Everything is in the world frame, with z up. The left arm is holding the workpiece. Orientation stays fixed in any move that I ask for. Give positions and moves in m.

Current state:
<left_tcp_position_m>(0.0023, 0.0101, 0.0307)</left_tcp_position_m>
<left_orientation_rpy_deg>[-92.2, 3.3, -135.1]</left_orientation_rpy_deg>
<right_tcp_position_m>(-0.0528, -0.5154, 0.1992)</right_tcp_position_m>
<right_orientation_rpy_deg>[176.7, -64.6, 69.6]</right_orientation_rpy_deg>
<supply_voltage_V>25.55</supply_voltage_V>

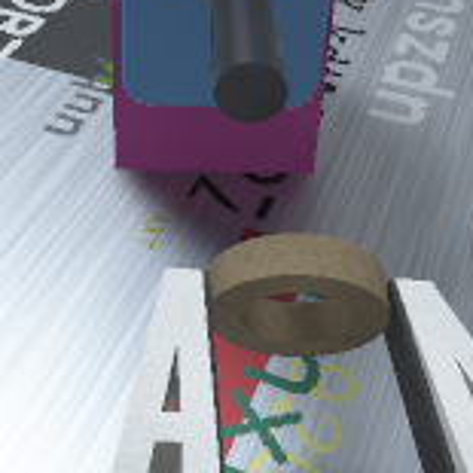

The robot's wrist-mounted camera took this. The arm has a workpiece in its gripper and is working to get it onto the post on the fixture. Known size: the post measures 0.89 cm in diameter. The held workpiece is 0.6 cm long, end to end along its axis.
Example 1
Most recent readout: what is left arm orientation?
[-92.2, 3.3, -135.1]

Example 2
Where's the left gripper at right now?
(0.0023, 0.0101, 0.0307)

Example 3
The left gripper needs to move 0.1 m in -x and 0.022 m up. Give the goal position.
(-0.0977, 0.0101, 0.0527)
